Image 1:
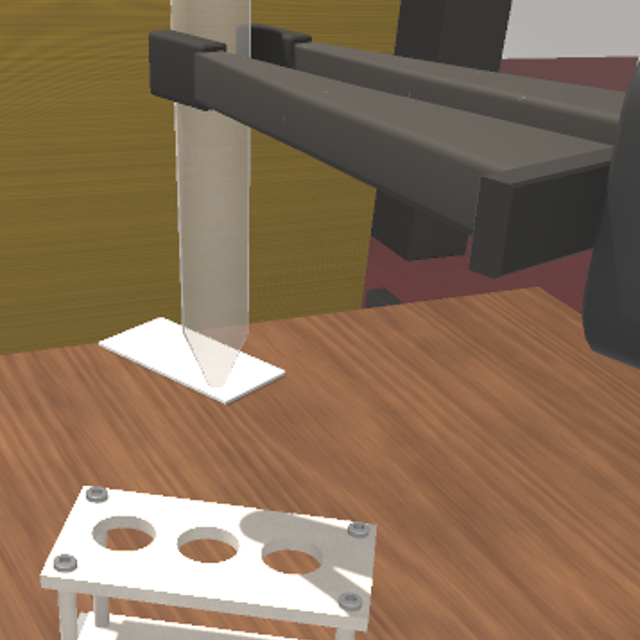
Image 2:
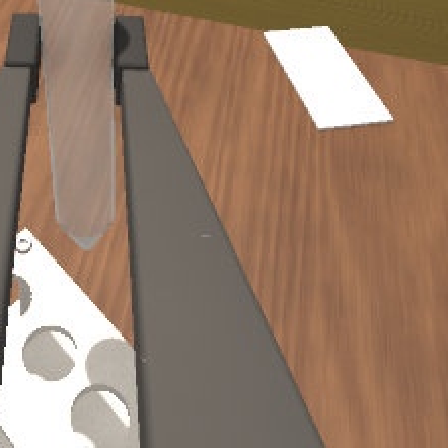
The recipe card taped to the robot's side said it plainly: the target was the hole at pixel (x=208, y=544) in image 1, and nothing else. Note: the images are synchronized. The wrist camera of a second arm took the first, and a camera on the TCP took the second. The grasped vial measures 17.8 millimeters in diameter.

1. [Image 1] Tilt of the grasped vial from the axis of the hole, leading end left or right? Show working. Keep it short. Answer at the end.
Leading end at [216, 384]
50 mm back along its center line: [213, 202]
If it were straight, that would be at [224, 201]
The difference has a component of 10.2 px left
At about 4.04 px/mm, that's 10.2 / 4.04 = 2.5 mm
Its rear end leans asin(2.5 / 50) = 3° that way, so its leading end points right
Answer: Right
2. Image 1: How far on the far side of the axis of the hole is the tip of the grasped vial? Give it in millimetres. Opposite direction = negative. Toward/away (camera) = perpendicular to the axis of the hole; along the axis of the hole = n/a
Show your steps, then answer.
Image 1: leading end at [216, 384], hole at [208, 544]
Image 2: leading end at [86, 243], hole at [49, 352]
Let g be the gap along the axis, d the offset away from image 1's camera, and s the offset to the right in image 1
s ≈ 0.4 mm
In image 1 it looks 44.5 mm out along the axis: 0.82 g + 0.58 d = 44.5
In image 2 it looks 11.8 mm across the axis (right is positive): 0.69 d + 0.72 s = 11.8
Solving: g = 42.5 mm, d = 16.7 mm
Answer: 16.7
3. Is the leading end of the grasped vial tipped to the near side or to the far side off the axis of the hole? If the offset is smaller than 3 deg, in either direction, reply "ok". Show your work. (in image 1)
If it were straight, the grasped vial would be seen about 63° from end-on
It's seen about 62° from end-on
Its rear end leans 63 - 62 = 1° to the near side, so its leading end points to the far side
Answer: ok
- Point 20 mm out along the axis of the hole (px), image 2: [49, 320]
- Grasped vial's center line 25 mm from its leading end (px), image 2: [84, 191]
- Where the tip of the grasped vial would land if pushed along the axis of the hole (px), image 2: [83, 316]
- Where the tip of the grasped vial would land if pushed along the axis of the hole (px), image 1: [210, 513]
